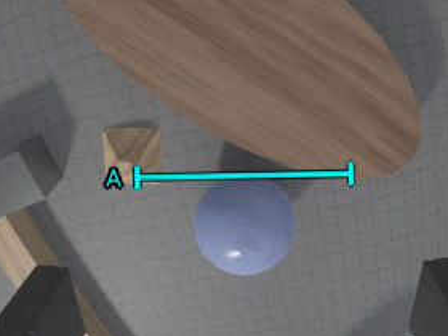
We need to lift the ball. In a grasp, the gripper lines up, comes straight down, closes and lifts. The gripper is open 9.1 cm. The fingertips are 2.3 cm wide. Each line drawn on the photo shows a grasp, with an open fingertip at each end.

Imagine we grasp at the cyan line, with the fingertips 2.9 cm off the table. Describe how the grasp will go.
A finger catches its edge, and pushes it aside.
